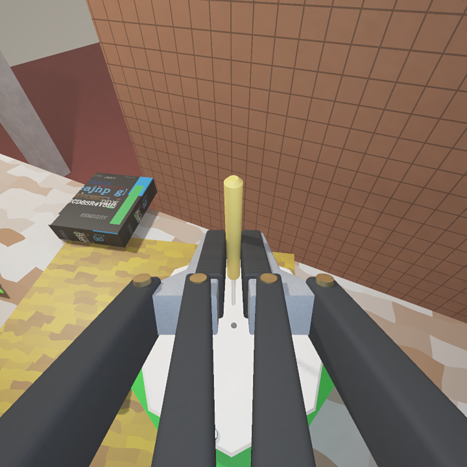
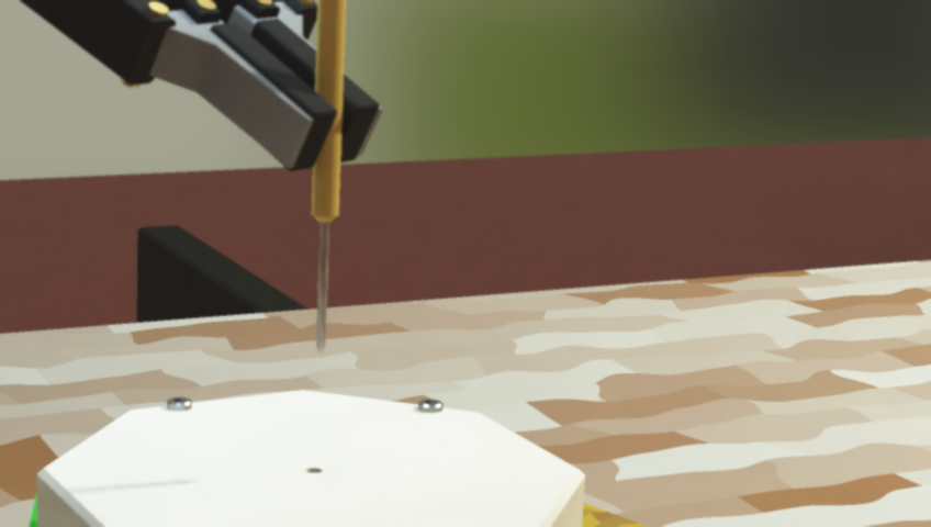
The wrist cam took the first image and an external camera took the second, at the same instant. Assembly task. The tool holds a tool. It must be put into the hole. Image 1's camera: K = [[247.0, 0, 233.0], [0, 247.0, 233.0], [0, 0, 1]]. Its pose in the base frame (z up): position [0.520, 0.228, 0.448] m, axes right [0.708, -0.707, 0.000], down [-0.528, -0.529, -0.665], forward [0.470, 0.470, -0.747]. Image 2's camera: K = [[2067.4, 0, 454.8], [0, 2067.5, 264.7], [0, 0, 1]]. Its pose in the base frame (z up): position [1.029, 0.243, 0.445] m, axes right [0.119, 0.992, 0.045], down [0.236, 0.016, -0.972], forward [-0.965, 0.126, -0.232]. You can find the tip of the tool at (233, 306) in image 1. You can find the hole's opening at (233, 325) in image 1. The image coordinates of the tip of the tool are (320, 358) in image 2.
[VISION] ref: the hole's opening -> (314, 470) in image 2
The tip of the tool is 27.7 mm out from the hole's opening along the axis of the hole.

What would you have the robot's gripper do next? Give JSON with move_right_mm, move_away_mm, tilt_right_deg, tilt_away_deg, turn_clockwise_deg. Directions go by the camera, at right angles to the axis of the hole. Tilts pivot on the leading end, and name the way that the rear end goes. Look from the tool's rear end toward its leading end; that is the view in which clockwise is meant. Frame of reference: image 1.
{"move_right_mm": 0.3, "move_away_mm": -0.7, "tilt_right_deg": 0, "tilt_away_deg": 0, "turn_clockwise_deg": 0}
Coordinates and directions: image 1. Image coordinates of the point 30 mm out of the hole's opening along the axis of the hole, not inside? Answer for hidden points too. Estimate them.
(233, 305)
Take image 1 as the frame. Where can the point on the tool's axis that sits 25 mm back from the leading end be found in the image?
(233, 284)
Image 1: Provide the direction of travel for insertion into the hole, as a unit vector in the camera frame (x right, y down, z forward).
[0.00, 0.66, 0.75]
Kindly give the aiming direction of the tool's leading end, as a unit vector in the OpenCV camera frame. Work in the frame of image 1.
[0.00, 0.67, 0.75]
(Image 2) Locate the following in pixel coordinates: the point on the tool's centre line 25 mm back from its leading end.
(323, 253)
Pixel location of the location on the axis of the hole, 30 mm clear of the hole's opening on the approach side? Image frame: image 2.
(317, 348)
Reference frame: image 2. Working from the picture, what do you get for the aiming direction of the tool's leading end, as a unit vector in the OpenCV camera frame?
[-0.05, 0.97, 0.23]
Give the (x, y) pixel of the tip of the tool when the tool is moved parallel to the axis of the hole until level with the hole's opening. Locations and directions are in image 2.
(316, 470)
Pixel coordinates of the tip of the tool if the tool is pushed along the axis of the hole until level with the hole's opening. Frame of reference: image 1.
(233, 324)
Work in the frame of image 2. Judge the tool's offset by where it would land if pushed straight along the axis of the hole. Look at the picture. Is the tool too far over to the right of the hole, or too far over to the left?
right
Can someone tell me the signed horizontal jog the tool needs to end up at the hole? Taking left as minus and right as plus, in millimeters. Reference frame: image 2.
-0.7 mm
